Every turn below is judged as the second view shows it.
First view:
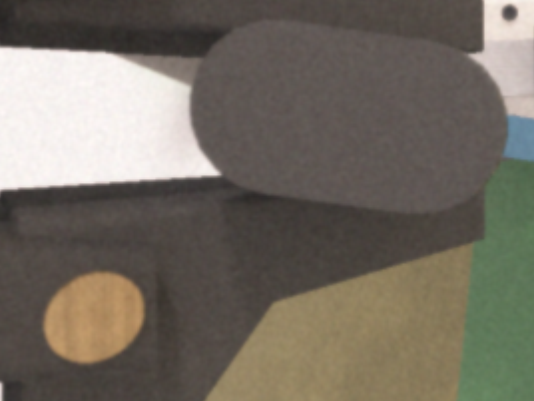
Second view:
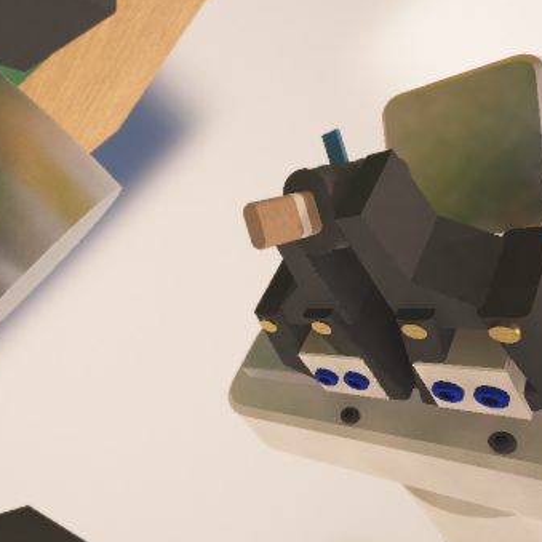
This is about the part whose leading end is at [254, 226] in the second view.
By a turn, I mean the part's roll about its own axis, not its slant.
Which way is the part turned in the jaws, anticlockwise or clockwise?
Anticlockwise
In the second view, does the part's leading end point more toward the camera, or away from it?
Toward
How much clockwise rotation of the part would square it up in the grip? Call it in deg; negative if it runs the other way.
+9
